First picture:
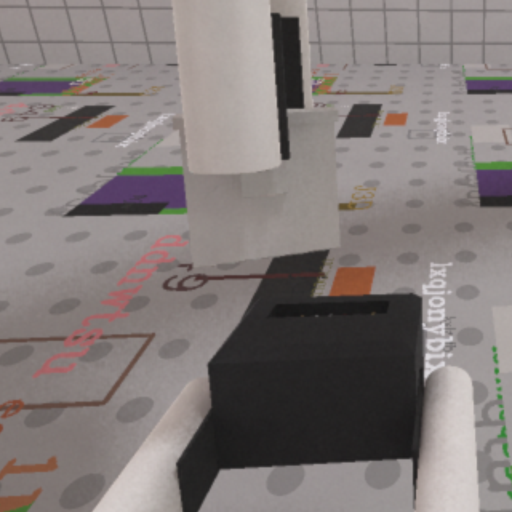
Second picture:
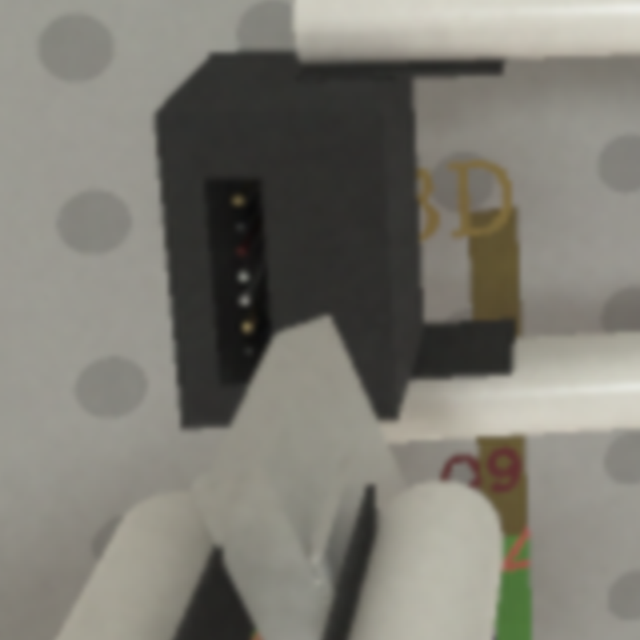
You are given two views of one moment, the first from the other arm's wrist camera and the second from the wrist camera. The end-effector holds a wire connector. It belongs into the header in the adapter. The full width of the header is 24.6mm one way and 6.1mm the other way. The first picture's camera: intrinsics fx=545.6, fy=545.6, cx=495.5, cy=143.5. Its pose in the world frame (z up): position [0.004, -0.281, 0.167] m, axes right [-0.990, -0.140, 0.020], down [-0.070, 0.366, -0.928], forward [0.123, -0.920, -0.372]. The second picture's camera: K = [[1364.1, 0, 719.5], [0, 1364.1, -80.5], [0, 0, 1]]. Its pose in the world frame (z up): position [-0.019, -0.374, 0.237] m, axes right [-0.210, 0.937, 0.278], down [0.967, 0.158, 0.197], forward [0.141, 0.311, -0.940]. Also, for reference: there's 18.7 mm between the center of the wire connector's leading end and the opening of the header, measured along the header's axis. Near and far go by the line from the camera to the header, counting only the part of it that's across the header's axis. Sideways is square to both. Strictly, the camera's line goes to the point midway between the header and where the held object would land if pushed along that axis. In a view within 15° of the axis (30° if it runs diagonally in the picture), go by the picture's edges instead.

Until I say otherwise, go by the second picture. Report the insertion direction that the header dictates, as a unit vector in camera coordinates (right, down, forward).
[-0.07, -0.21, 0.98]
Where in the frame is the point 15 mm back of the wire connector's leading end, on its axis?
(318, 525)
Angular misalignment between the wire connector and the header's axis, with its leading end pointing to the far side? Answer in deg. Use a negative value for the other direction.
0.0
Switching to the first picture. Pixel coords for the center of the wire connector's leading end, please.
(270, 253)
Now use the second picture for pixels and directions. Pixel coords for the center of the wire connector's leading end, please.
(350, 427)
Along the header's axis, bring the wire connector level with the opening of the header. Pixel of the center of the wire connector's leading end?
(382, 331)
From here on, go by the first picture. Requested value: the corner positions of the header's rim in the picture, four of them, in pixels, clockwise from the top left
(275, 304), (389, 300), (386, 313), (266, 318)
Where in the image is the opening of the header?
(330, 308)
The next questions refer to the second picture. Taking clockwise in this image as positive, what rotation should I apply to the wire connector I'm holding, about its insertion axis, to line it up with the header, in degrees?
+19.1°
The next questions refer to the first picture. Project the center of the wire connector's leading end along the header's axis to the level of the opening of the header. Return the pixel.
(277, 348)
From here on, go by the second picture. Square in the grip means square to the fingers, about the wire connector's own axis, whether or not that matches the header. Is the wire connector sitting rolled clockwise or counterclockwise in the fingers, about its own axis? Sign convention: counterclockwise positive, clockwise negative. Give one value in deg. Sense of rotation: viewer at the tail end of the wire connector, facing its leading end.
19.1
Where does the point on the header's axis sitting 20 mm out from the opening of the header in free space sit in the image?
(183, 380)
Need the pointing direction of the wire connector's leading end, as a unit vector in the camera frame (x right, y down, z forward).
[-0.07, -0.21, 0.98]
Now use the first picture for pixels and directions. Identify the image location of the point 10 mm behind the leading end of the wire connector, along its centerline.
(266, 199)
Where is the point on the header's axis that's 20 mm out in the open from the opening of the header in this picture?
(325, 219)
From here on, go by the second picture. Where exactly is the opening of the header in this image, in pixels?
(239, 283)
